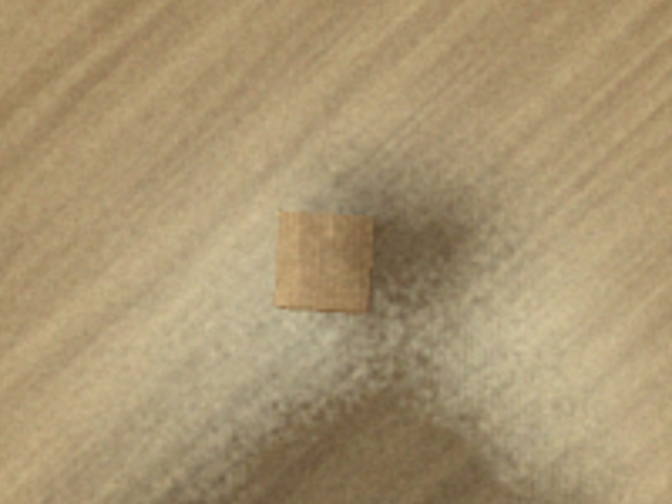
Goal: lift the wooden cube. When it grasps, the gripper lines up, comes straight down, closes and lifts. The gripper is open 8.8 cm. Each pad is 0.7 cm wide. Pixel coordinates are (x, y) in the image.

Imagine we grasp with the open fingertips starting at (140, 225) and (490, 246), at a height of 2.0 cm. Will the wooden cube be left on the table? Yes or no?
No
